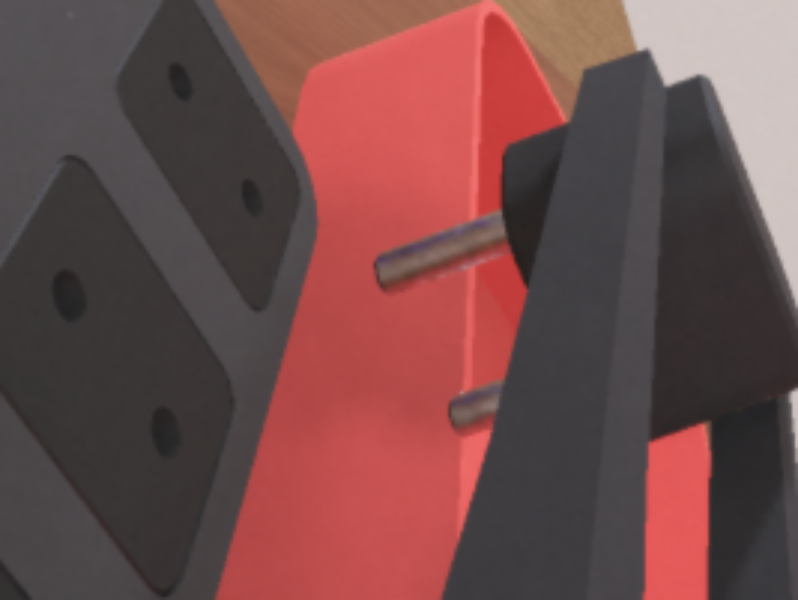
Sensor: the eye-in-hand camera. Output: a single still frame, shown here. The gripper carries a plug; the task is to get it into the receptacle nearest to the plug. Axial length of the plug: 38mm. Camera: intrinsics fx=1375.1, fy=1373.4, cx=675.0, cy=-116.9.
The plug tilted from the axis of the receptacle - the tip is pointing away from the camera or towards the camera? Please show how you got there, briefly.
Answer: If it were straight, the plug would be seen about 70° from end-on
It's seen about 73° from end-on
Its rear end leans 73 - 70 = 3° away from the camera, so its tip points towards the camera
Answer: Towards

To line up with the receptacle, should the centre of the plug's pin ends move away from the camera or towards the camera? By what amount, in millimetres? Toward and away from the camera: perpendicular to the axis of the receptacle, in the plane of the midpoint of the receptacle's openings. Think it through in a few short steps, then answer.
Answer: Tip at [418, 348], receptacle at [119, 366]
Gap along the axis ≈ 27.6 mm
Pushed straight in, it lands at [175, 436]
Its miss has a component of 37.3 px away from the camera
Scale that way ≈ 5.42 px/mm
Offset = 37.3 / 5.42 = 6.9 mm
Answer: 6.9 mm towards

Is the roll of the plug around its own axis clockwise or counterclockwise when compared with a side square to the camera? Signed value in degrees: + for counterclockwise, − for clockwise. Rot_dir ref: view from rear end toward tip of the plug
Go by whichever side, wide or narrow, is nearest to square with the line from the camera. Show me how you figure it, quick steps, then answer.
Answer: Across its tip, its midline runs from [372, 259] to [461, 433]
Square to the camera, that would run from [386, 238] to [451, 463]
So it's rolled about 34° counterclockwise
Answer: 34
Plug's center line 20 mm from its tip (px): [601, 282]
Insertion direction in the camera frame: [-0.93, 0.36, 0.08]
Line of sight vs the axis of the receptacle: 59°
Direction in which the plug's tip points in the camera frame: [-0.94, 0.35, 0.02]
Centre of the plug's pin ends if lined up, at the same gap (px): [370, 274]
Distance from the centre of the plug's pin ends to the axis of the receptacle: 10.9 mm
